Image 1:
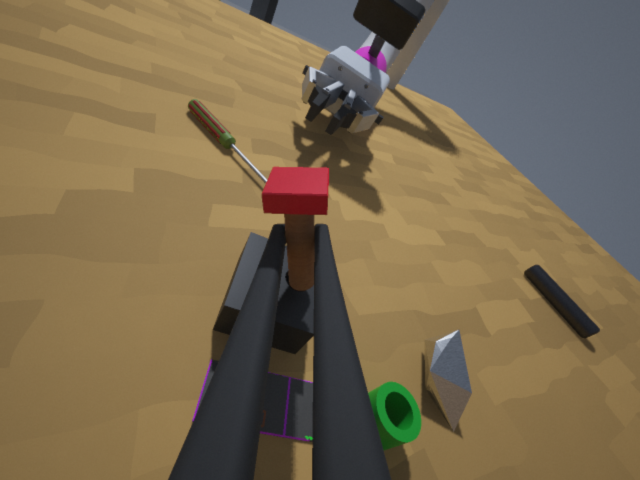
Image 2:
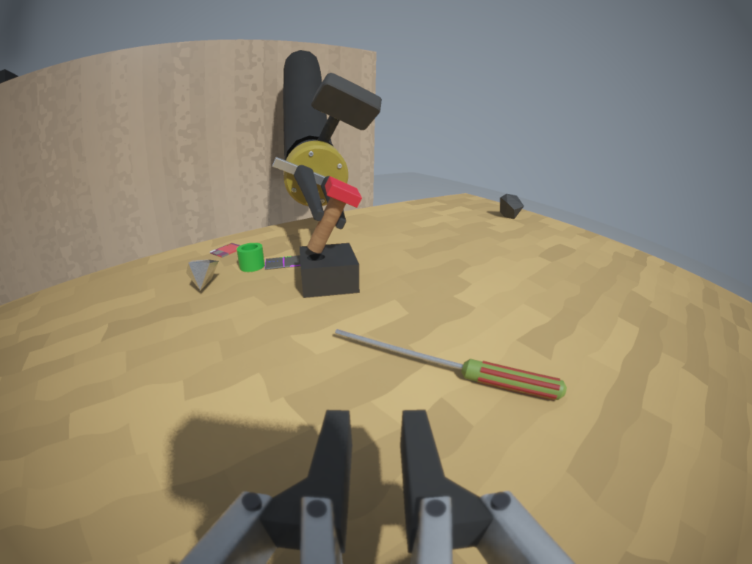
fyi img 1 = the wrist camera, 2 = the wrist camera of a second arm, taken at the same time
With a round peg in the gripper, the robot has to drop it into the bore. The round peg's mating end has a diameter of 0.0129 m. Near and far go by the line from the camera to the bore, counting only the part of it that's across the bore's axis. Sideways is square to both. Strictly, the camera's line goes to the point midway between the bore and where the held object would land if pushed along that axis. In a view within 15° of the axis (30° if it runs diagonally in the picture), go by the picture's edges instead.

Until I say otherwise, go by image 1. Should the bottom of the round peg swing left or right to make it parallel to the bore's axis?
Left
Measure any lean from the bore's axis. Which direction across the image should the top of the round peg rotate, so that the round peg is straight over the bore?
Right
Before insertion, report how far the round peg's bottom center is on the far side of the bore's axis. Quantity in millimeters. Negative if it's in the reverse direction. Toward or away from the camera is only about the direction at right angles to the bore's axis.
-4
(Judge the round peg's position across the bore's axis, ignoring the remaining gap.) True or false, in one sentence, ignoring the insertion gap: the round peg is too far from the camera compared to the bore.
False, it is not too far from the camera.
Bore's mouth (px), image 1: [297, 279]
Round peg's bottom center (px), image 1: [302, 281]
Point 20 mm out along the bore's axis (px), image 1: [314, 257]
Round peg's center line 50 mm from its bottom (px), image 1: [298, 193]
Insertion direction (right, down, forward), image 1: [-0.44, 0.65, 0.63]
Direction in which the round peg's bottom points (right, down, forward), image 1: [0.00, 0.81, 0.59]
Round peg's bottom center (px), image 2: [314, 248]
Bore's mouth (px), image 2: [316, 257]
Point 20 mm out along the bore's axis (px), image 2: [314, 233]
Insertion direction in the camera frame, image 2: [-0.02, 0.89, 0.46]
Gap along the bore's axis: 6 mm
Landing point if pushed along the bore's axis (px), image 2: [315, 255]
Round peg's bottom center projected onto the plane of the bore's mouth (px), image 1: [297, 287]
